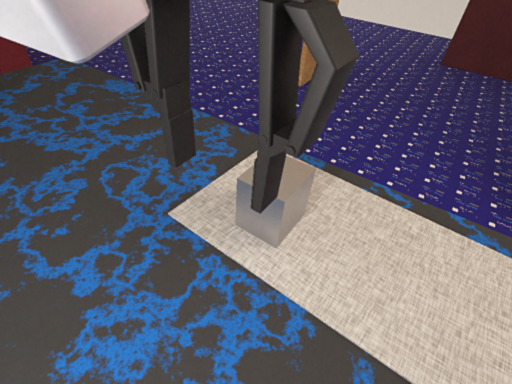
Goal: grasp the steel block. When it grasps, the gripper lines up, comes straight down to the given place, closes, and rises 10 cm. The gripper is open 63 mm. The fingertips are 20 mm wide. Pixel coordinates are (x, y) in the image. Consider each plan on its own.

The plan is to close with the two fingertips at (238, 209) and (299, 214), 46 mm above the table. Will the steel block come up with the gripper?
No.

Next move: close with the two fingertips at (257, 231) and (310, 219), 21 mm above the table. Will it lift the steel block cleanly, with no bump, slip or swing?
No
